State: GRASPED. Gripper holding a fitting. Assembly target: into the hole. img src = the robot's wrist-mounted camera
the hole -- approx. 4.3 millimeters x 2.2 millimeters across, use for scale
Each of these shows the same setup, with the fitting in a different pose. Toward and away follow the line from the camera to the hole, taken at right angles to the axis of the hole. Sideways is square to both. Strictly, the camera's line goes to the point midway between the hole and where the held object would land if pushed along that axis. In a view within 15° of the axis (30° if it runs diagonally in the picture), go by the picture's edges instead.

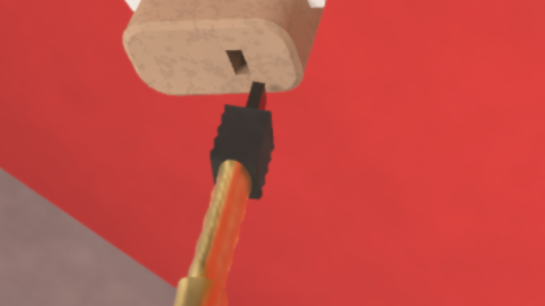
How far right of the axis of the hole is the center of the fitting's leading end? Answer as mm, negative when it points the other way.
4
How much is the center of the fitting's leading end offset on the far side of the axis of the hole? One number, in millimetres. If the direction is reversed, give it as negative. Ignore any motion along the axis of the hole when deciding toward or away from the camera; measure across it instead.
2
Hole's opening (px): [238, 62]
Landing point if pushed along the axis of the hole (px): [263, 82]

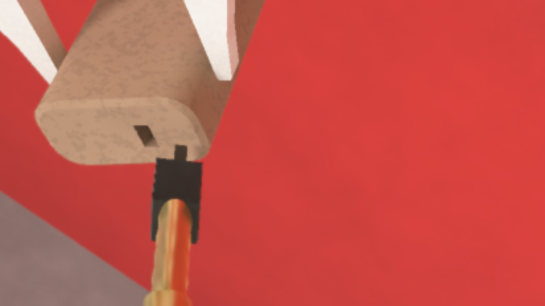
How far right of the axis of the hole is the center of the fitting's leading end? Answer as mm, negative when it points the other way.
5
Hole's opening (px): [146, 136]
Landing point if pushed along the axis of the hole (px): [185, 143]

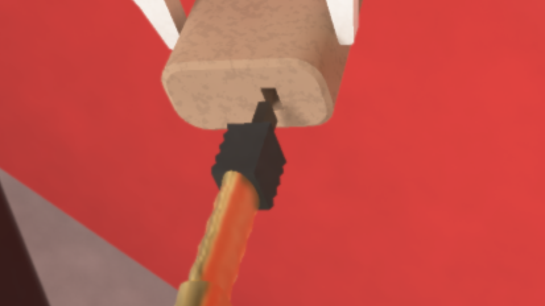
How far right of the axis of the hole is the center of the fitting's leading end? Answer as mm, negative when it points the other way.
0
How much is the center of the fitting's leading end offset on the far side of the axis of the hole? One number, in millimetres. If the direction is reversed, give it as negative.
0
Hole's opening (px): [272, 99]
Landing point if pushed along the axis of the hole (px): [272, 99]

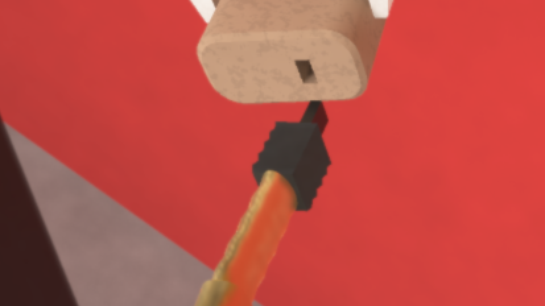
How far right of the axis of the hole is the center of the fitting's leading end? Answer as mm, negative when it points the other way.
4
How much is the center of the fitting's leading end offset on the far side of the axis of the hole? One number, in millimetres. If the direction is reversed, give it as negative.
2
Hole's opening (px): [306, 72]
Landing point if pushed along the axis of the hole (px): [327, 88]

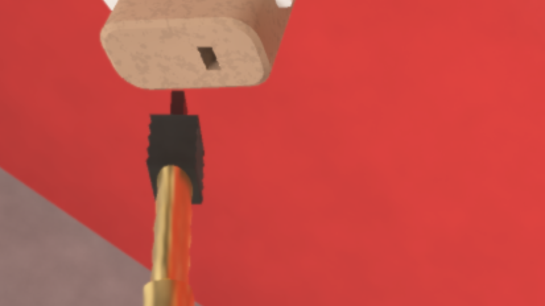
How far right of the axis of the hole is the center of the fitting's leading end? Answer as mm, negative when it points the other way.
-2
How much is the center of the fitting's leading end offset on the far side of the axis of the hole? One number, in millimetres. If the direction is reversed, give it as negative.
-1
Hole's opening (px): [209, 58]
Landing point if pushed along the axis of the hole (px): [200, 51]

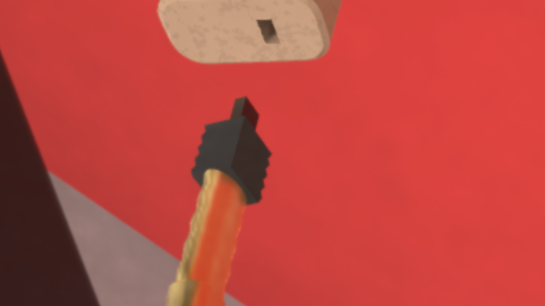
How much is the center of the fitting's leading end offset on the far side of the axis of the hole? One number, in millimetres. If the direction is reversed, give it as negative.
6
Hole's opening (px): [268, 32]
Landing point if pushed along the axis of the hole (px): [262, 60]

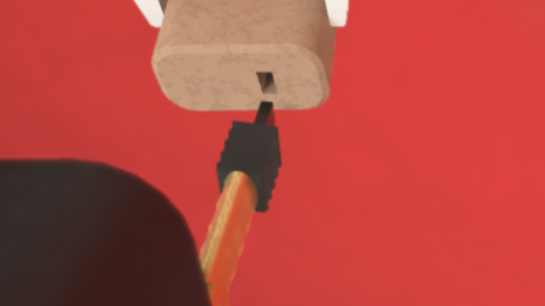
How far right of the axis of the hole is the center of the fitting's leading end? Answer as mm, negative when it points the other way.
1
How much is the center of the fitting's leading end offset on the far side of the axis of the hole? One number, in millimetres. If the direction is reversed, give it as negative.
2
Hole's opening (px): [267, 83]
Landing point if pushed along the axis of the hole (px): [271, 94]

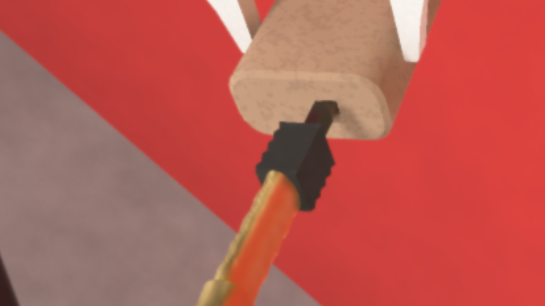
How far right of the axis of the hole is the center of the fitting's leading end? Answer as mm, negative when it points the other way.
-1
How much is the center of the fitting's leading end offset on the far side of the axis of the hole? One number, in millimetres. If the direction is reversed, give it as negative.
-2
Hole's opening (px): [332, 112]
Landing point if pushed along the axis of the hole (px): [329, 98]
